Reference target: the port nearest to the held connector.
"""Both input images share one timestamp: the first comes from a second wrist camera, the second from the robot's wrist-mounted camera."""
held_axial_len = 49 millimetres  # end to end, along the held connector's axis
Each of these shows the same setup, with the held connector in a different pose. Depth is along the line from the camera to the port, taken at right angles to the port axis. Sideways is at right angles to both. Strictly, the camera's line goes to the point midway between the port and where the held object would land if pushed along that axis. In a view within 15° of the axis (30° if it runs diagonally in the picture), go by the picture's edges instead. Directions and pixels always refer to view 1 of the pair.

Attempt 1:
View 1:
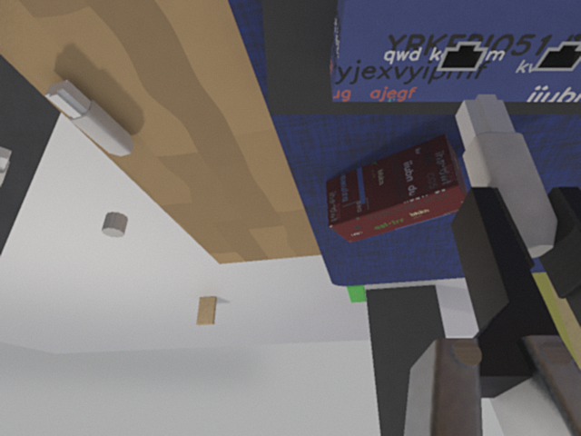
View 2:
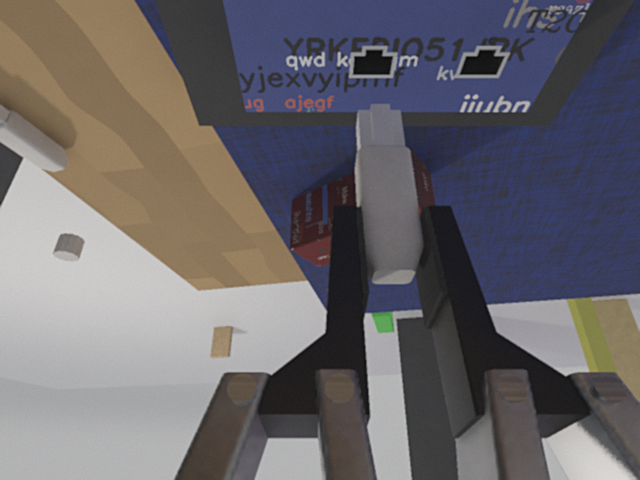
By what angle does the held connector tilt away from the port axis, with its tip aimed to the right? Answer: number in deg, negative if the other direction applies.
0
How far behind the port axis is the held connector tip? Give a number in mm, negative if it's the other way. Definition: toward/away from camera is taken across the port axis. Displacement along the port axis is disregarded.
0.0
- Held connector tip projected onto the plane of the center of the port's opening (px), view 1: [461, 59]
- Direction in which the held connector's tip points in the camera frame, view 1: [0.00, -0.87, 0.49]

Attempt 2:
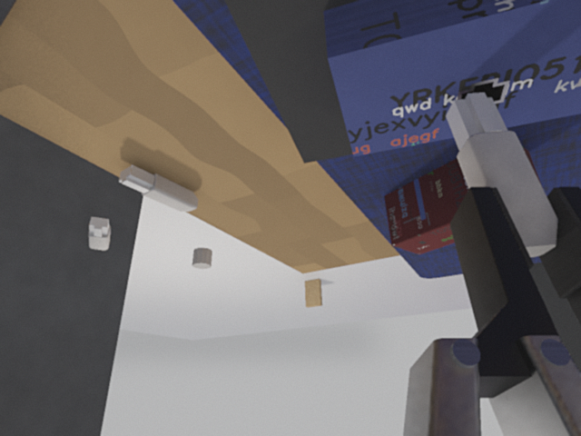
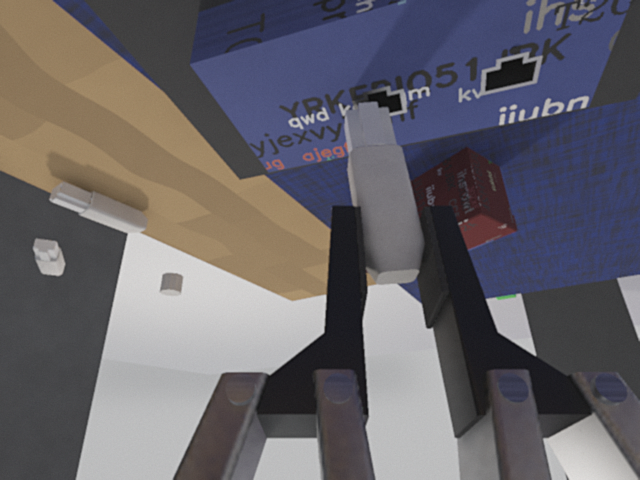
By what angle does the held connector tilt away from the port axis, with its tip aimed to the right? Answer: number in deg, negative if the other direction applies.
-5
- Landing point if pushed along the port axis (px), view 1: [466, 100]
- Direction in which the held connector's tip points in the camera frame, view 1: [-0.09, -0.88, 0.47]

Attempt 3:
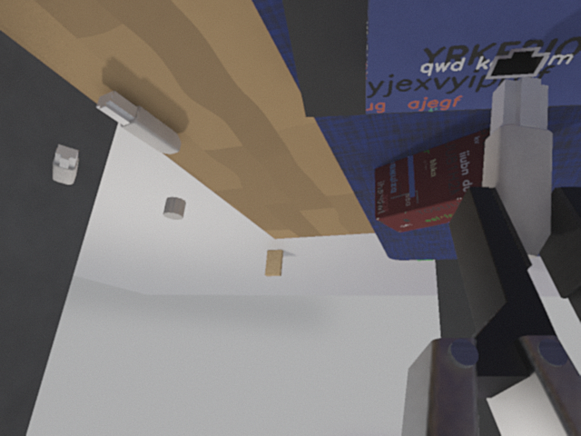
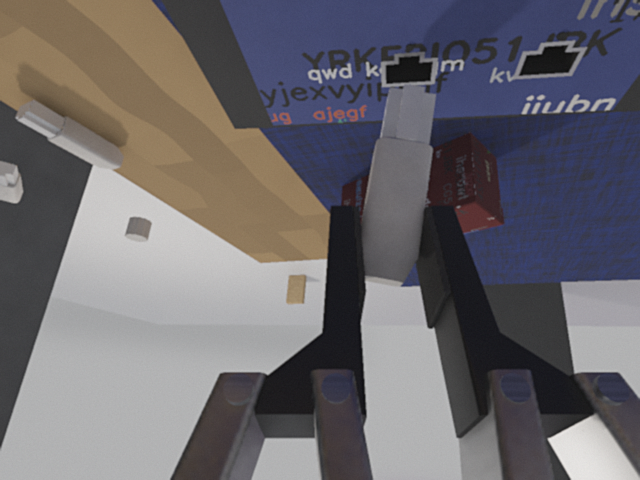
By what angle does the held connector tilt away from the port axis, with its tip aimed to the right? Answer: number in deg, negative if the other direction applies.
10
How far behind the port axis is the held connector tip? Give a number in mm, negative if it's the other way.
1.6
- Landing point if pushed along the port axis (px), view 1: [516, 70]
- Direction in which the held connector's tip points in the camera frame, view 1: [0.19, -0.95, 0.24]
